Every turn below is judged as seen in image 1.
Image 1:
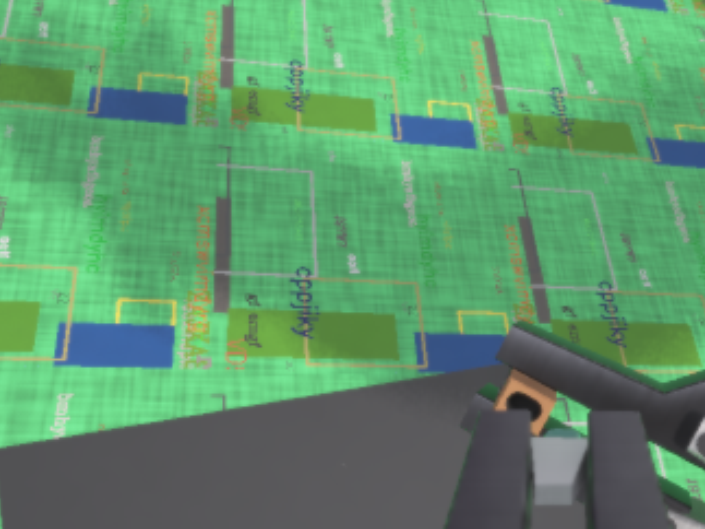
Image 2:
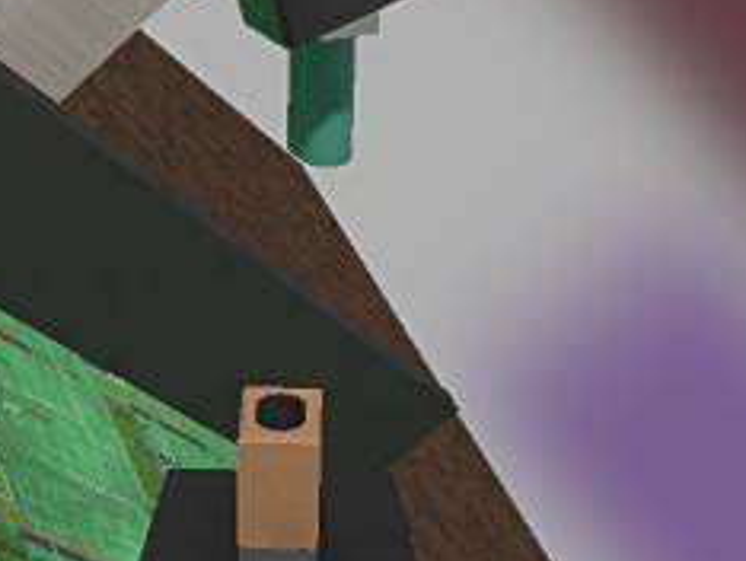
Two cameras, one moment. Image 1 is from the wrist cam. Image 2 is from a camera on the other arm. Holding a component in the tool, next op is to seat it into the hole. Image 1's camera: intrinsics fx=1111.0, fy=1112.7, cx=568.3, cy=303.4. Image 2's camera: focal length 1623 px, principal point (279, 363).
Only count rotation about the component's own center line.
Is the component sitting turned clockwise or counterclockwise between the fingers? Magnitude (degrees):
0 degrees
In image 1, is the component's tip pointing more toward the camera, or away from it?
away
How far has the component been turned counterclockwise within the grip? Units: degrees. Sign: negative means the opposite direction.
0
